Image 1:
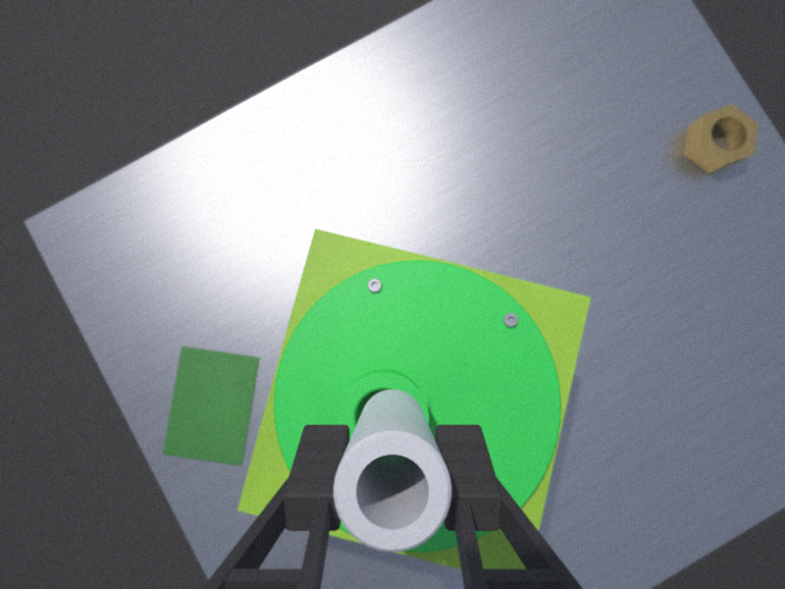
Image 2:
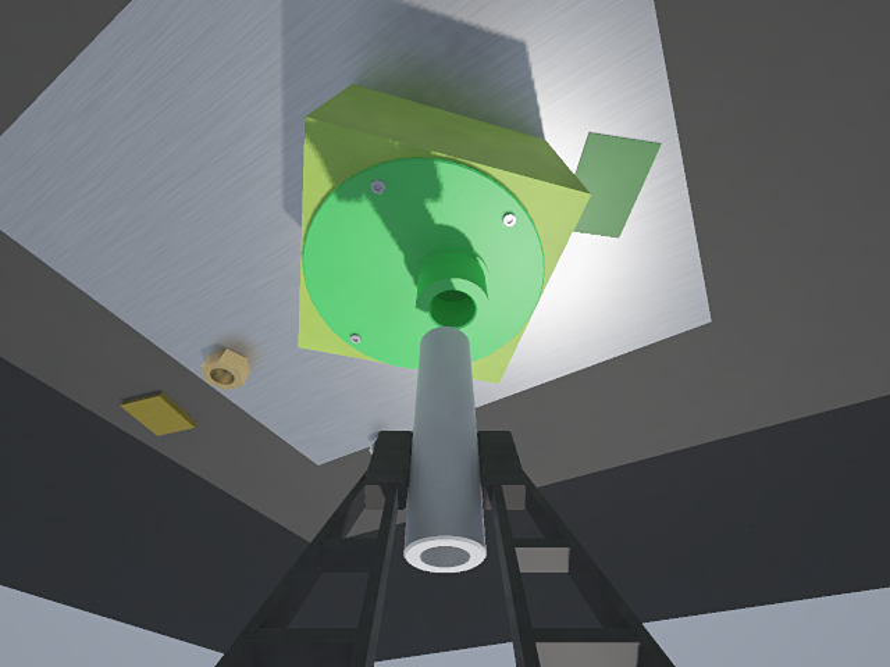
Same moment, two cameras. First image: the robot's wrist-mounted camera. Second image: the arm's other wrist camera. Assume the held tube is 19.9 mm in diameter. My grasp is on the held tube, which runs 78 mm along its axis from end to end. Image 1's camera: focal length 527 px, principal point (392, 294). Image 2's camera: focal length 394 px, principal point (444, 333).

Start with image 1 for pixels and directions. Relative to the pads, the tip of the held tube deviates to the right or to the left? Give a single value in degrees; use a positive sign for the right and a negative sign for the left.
0
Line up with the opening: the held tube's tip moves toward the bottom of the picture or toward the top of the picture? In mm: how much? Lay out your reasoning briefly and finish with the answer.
Tip at (392, 421), opening at (383, 418)
Gap along the axis ≈ 21.6 mm
Pushed straight in, it lands at (392, 412)
Its miss has a component of 5.9 px toward the top of the picture
Scale that way ≈ 2.86 px/mm
Offset = 5.9 / 2.86 = 2.1 mm
=> Down, 2.1 mm
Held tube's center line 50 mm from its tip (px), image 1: (392, 455)
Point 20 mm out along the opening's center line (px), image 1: (382, 427)
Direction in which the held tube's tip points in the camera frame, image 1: [0.00, 0.09, 1.00]
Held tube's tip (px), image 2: (445, 346)
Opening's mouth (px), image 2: (452, 310)
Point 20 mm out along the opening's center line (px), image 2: (453, 339)
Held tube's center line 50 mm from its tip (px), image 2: (445, 456)
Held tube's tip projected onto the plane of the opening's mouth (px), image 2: (445, 314)
